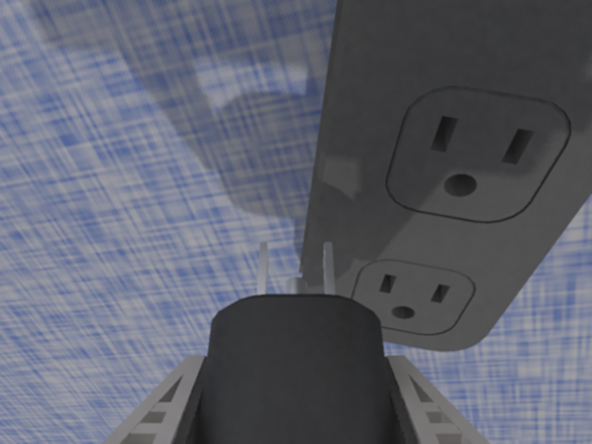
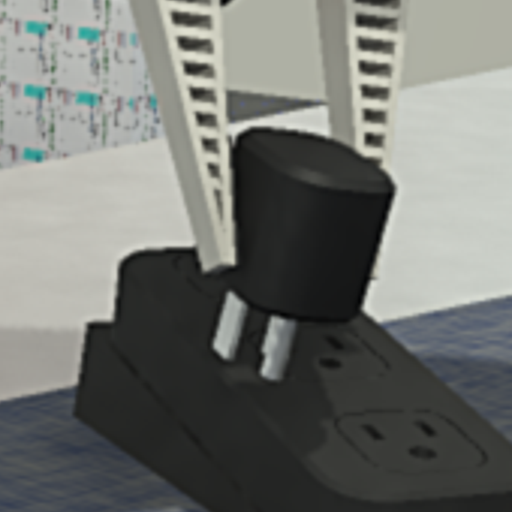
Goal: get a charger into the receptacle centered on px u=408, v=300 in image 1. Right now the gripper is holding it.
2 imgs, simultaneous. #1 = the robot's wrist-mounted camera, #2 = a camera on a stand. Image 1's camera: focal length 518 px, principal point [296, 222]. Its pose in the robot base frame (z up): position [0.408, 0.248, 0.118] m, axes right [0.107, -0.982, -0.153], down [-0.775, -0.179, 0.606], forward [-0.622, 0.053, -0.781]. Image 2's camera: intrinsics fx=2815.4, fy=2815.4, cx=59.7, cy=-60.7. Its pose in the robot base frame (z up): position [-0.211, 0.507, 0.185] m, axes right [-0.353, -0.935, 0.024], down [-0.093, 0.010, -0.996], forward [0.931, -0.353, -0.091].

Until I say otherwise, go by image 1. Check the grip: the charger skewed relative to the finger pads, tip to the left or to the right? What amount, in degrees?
0°

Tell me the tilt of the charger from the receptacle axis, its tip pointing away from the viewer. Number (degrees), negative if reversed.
-1

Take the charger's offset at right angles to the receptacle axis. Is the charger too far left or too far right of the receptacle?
left

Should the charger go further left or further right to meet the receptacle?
right

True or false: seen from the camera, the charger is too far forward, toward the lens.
True

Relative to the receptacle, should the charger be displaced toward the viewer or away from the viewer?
Away from the viewer

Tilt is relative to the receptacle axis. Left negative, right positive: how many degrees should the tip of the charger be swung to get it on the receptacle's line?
10°

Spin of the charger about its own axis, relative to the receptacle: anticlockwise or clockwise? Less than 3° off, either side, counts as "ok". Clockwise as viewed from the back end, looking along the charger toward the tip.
anticlockwise
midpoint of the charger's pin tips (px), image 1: [295, 265]
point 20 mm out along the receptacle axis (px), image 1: [406, 375]
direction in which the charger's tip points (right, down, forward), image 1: [0.00, -0.75, 0.66]
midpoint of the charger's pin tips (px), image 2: [258, 366]
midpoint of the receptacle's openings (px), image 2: [410, 440]
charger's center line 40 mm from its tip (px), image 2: [306, 194]
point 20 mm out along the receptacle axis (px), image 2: [421, 354]
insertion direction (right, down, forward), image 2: [-0.09, 0.96, 0.26]
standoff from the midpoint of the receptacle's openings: 10.4 mm
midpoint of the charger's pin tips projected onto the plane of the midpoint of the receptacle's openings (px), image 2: [253, 410]
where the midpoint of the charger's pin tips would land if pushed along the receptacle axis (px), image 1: [303, 228]
